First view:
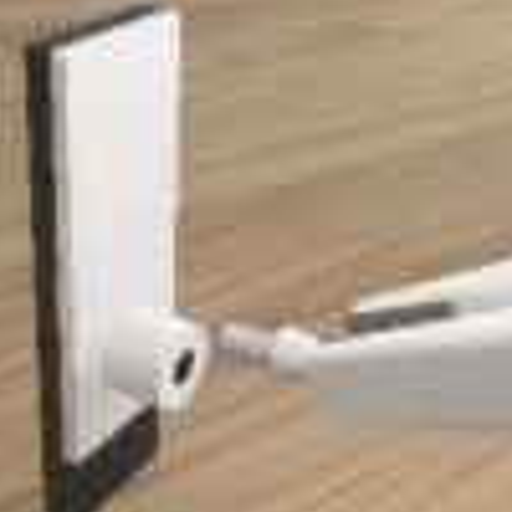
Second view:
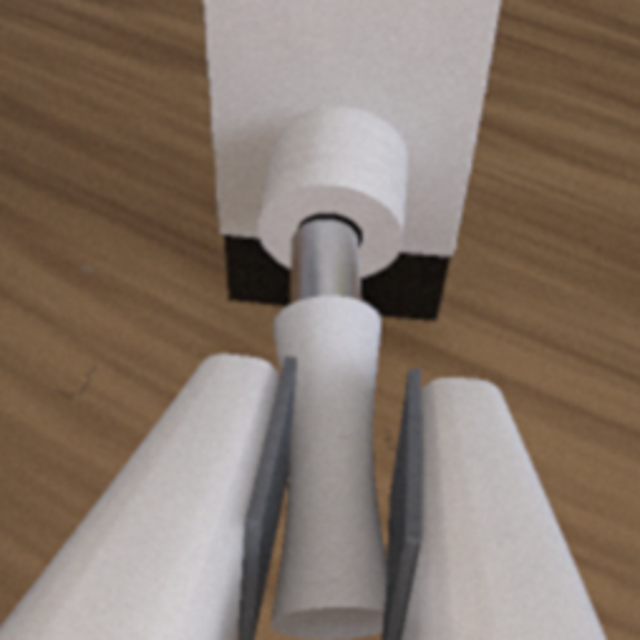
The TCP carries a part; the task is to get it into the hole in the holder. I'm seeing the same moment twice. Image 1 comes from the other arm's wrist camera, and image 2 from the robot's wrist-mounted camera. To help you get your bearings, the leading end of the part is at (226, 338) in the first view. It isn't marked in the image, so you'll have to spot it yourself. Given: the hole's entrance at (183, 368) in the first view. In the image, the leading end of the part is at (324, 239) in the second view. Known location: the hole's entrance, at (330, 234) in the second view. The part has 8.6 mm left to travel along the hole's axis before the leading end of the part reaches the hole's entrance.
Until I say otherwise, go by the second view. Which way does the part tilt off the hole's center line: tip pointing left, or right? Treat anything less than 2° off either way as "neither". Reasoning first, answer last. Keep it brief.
Tip at (324, 239)
30 mm back along its center line: (332, 529)
If it were straight, that would be at (282, 522)
The difference has a component of 51.1 px right
At about 12.48 px/mm, that's 51.1 / 12.48 = 4.1 mm
Its back end leans asin(4.1 / 30) = 8° that way, so its tip points left
So: Left
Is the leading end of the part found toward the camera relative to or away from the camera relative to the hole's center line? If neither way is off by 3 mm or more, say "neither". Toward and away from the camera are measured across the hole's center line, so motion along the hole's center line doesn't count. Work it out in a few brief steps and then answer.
The second view: tip at (324, 239), hole at (330, 234)
The first view: tip at (226, 338), hole at (183, 368)
Let g be the gap along the axis, d the offset away from the second view's camera, and s the offset to the right in the second view
s ≈ -0.5 mm
In the second view it looks 0.6 mm out along the axis: 0.76 g + 0.65 d = 0.6
In the first view it looks -7.3 mm across the axis (down is positive): 0.82 d - 0.57 s = -7.3
Solving: g = 8.7 mm, d = -9.2 mm
So: Toward
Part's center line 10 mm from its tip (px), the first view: (279, 353)
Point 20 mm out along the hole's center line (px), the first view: (279, 402)
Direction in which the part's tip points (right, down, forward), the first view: [-0.95, -0.25, 0.20]
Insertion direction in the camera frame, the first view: [-0.90, -0.28, 0.33]
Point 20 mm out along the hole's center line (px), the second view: (308, 387)
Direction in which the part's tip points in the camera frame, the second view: [0.02, -0.70, 0.71]
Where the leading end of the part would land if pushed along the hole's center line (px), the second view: (332, 177)
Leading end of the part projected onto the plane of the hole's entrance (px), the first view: (184, 324)
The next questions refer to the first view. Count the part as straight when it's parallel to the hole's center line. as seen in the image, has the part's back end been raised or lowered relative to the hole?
it's been raised.
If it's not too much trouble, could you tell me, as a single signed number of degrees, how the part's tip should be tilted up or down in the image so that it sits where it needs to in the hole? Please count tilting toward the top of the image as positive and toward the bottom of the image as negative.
+3°
